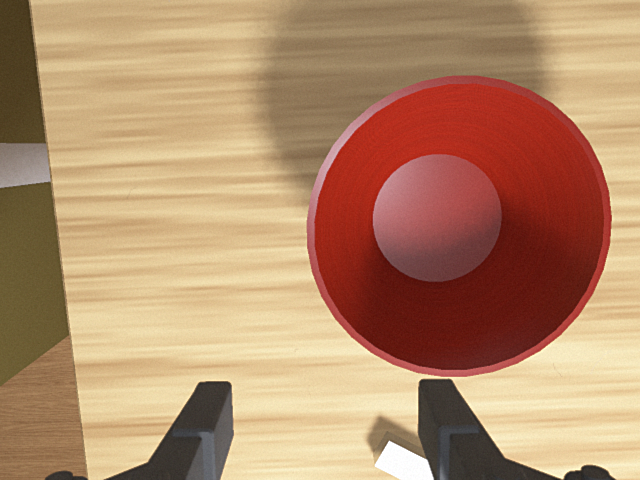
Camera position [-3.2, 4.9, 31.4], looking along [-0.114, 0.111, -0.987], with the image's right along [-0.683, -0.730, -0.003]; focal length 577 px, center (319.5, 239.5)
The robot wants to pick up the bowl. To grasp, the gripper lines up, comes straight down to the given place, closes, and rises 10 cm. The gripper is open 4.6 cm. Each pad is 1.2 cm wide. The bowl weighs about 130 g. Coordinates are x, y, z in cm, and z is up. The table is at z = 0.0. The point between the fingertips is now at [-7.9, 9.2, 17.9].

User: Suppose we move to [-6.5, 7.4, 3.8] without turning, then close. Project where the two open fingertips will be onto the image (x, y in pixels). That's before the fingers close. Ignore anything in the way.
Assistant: [284, 233] and [379, 232]

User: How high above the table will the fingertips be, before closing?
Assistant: 3.8 cm

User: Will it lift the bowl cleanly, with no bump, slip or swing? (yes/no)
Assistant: no

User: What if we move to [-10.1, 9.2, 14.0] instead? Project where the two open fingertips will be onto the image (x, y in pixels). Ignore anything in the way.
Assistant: [299, 402] and [443, 401]

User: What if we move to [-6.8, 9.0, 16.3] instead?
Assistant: [218, 349] and [386, 347]

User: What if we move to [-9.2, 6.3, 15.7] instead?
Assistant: [350, 339] and [513, 337]

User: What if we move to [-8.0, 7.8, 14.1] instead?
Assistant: [286, 326] and [434, 324]

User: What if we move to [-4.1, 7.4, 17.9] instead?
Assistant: [177, 249] and [370, 247]

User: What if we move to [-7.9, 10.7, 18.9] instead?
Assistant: [182, 468] and [378, 466]
